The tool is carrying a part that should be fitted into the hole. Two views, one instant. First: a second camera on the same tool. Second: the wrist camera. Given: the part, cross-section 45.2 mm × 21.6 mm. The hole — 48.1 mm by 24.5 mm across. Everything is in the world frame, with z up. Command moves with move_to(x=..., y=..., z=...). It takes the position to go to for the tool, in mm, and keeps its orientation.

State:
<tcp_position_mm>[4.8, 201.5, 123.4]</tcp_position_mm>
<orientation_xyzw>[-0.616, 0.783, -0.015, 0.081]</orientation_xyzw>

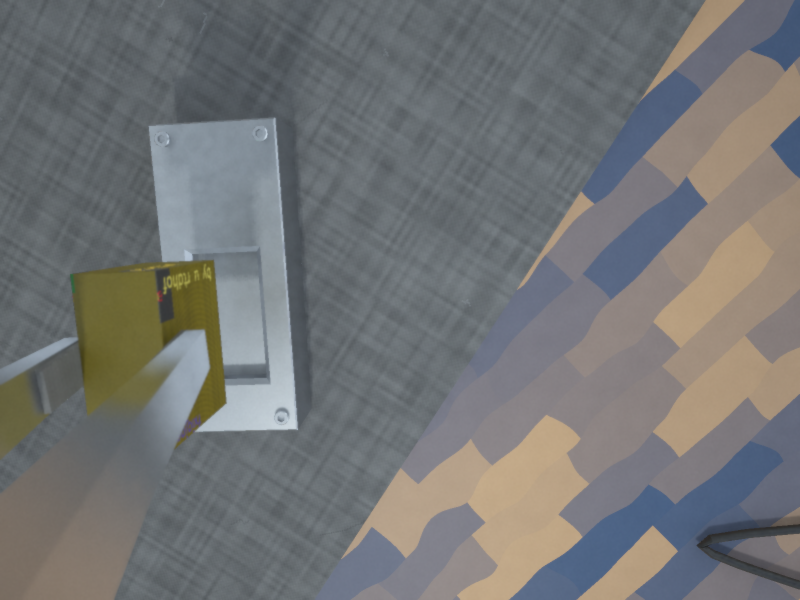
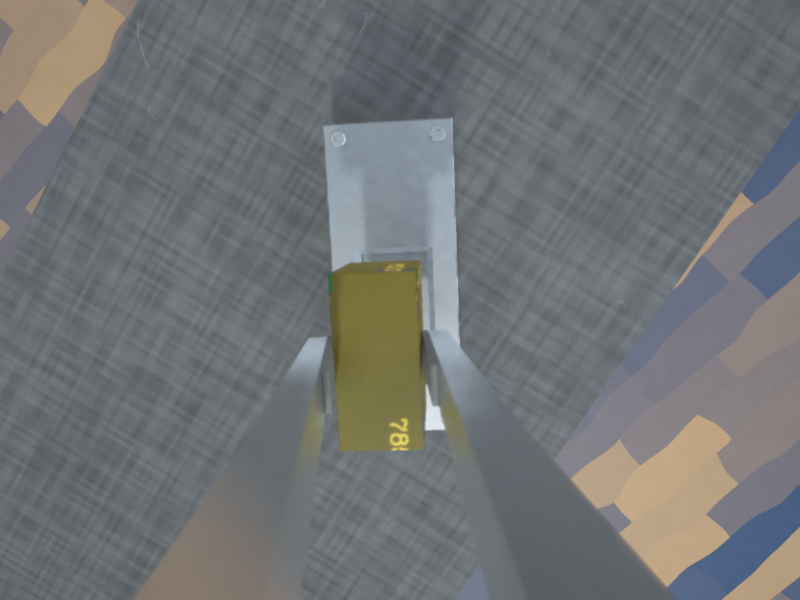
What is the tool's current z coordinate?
123.4 mm
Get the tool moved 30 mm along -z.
move_to(x=4.8, y=201.5, z=93.4)
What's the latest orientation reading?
[-0.616, 0.783, -0.015, 0.081]
